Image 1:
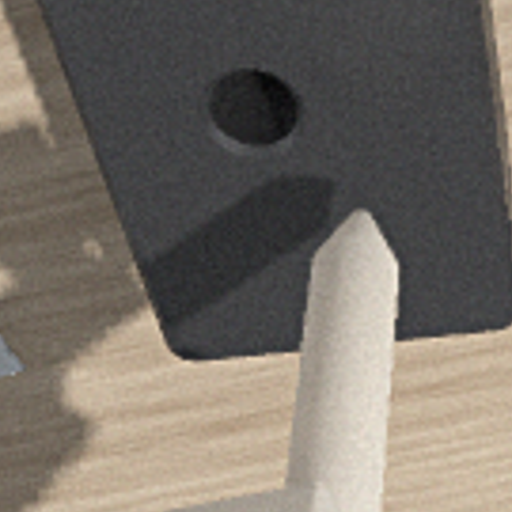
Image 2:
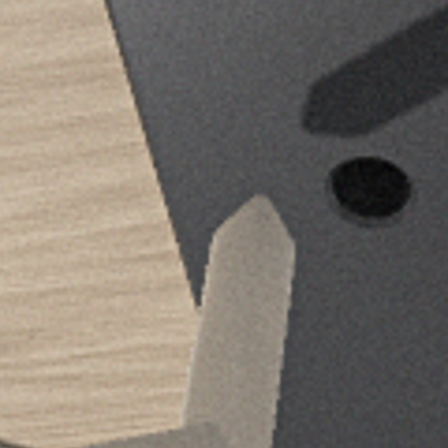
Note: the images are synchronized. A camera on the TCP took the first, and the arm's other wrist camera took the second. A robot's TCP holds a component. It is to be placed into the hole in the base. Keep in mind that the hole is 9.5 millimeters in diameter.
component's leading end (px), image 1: [360, 217]
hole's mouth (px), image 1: [253, 113]
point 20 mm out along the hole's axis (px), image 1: [239, 230]
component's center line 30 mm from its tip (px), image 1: [339, 430]
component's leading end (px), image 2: [260, 203]
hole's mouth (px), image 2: [370, 193]
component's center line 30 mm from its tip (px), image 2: [232, 391]
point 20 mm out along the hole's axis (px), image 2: [354, 312]
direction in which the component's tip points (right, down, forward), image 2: [0.01, -0.74, 0.67]
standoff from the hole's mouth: 10.1 mm
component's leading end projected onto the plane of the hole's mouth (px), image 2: [272, 145]
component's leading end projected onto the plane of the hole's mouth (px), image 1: [362, 161]
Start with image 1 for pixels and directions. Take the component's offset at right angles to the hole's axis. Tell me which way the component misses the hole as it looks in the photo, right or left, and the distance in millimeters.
Right, 12.2 millimeters
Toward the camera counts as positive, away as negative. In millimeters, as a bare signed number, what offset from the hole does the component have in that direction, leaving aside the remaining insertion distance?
-4.4
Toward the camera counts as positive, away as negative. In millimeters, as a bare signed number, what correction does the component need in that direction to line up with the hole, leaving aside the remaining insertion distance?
4.4
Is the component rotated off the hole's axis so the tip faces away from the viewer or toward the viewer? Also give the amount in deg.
toward, 4 deg
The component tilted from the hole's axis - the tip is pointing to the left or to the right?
right
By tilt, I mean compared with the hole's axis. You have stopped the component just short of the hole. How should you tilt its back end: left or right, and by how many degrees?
Right, 2°
